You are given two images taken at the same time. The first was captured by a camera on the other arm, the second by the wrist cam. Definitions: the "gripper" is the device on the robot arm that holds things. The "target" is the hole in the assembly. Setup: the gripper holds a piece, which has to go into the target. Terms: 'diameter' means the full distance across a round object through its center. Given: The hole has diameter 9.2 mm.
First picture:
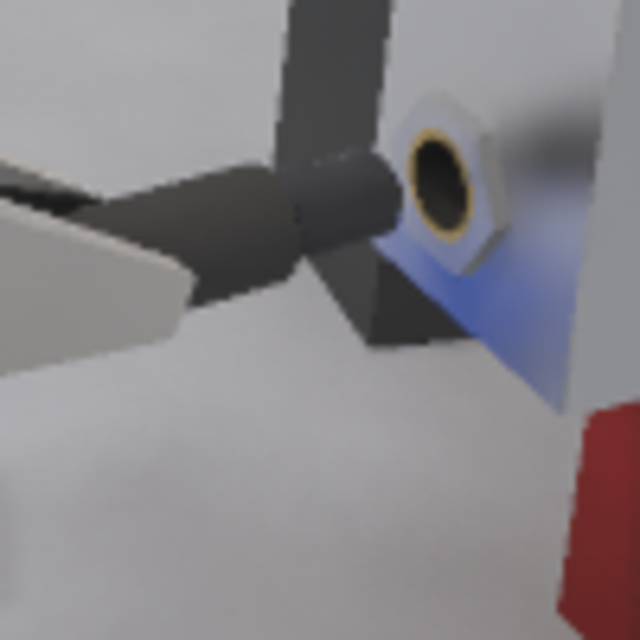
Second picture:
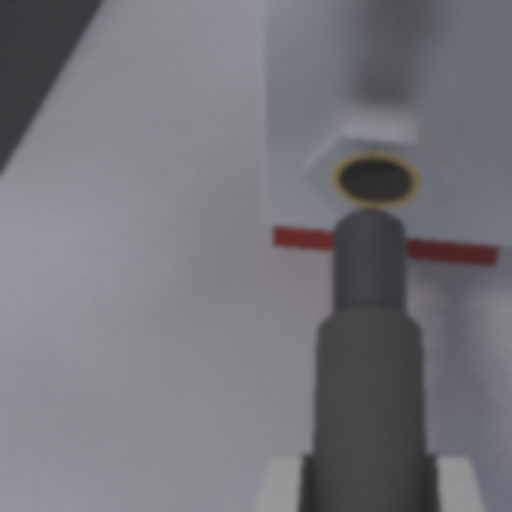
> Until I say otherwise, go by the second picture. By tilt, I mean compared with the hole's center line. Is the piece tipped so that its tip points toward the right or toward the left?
Its tip points toward the left.
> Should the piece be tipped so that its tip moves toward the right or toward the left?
Its tip should move toward the right.
